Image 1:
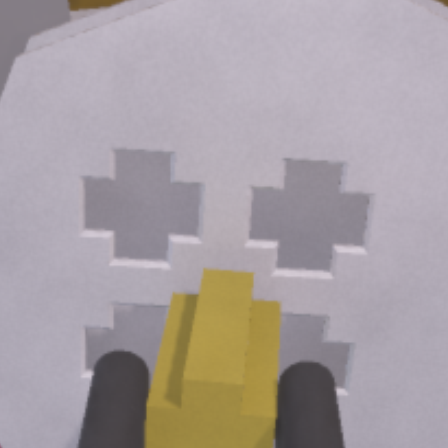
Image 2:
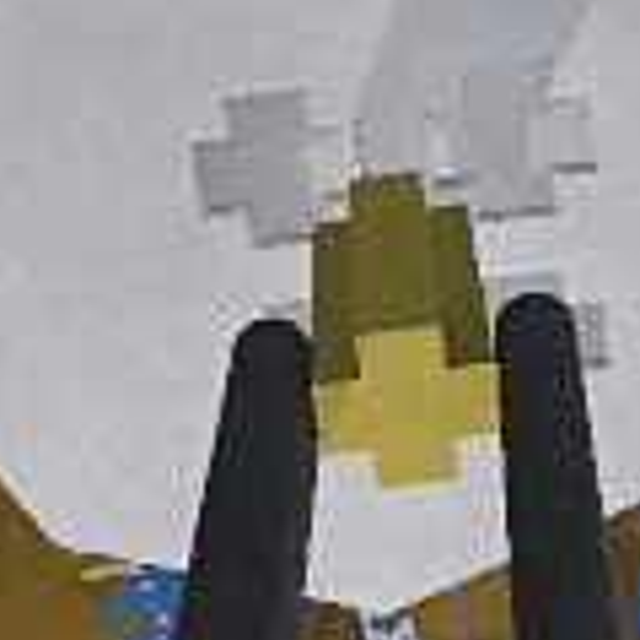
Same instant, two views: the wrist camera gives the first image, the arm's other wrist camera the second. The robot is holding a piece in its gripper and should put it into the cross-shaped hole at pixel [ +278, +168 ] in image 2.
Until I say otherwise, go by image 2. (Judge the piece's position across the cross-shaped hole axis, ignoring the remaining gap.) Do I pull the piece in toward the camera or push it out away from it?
Pull it in toward the camera, 8 mm.

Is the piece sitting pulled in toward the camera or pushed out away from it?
Pushed out away from the camera, 8 mm.

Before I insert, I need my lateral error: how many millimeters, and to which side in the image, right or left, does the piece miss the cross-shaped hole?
17 mm, right

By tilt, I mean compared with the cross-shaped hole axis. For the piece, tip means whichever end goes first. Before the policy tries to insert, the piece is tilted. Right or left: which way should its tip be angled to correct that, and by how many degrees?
Right, 2.1 degrees
